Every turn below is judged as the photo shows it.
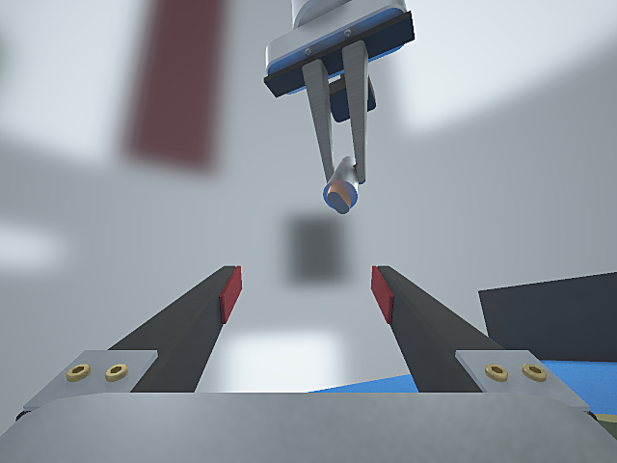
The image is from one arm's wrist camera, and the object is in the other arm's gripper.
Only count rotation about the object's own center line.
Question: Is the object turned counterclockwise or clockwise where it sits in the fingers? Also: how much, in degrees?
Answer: counterclockwise, 17°
